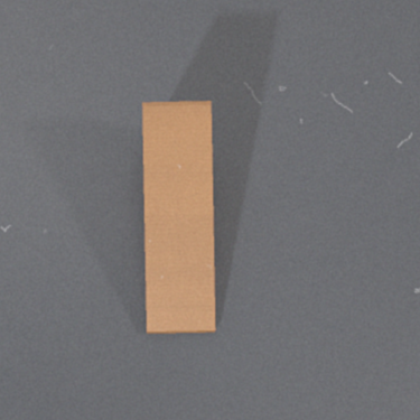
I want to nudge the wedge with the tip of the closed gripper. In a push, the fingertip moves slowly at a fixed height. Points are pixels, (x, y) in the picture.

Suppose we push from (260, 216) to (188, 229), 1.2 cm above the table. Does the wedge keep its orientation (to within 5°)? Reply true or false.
false
